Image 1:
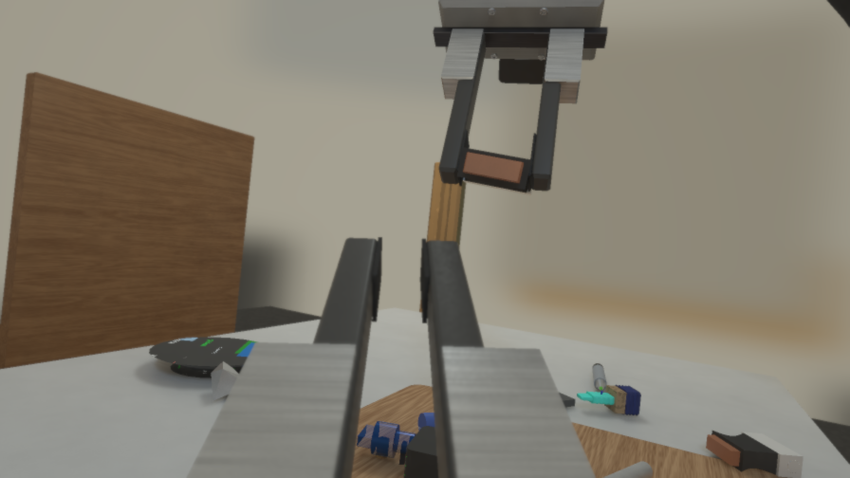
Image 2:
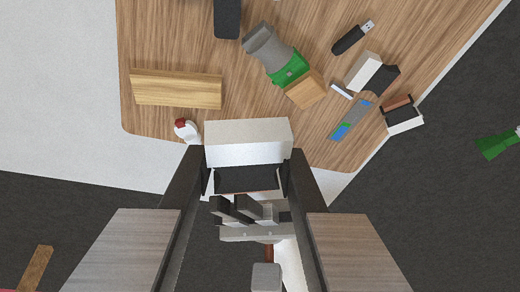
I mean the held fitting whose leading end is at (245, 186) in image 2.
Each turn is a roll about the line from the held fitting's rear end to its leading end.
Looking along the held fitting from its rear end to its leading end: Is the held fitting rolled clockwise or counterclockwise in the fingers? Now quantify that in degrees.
Counterclockwise, 7°
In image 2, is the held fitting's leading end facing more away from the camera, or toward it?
Away
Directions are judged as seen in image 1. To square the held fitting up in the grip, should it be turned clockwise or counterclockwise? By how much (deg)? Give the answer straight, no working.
Counterclockwise, 7°
